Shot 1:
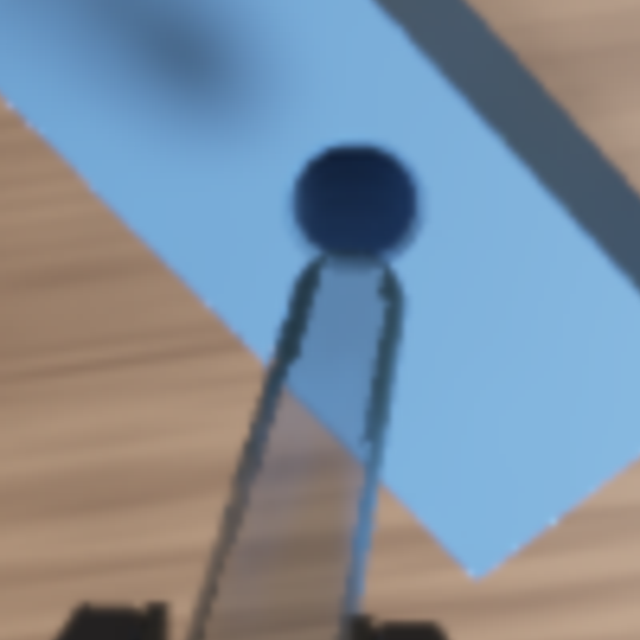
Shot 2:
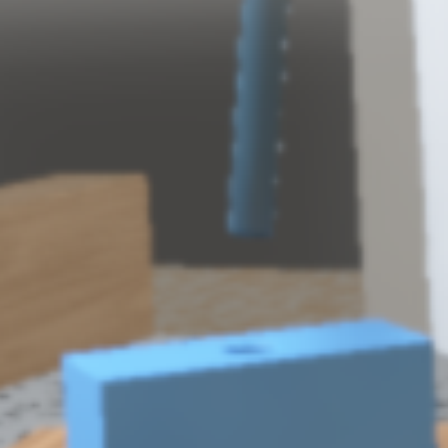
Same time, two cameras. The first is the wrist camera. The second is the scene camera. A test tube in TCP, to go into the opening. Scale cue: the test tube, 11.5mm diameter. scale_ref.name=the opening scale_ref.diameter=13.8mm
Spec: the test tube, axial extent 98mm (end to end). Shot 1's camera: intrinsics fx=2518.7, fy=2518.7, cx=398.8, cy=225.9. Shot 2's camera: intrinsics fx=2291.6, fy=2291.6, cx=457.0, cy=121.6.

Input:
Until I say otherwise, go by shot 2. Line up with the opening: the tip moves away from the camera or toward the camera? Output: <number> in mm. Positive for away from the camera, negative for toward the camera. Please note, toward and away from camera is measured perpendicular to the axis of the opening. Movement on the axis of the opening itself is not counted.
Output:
0.0
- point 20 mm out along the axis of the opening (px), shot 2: [248, 271]
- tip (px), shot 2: [250, 234]
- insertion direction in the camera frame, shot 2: [0.04, 1.00, 0.09]

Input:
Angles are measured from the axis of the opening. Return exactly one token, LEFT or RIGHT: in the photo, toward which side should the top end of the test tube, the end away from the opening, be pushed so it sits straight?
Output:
LEFT

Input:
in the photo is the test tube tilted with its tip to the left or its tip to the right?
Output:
left
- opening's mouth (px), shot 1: [354, 205]
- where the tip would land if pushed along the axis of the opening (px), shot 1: [349, 196]
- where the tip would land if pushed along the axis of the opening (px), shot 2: [256, 348]
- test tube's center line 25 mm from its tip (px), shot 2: [257, 136]
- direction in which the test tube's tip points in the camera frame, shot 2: [-0.07, 1.00, 0.06]
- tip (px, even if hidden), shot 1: [348, 302]
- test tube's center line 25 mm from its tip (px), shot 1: [329, 385]
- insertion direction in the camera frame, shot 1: [-0.01, -0.36, 0.93]
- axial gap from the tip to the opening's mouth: 29.5 mm
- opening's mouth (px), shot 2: [252, 348]
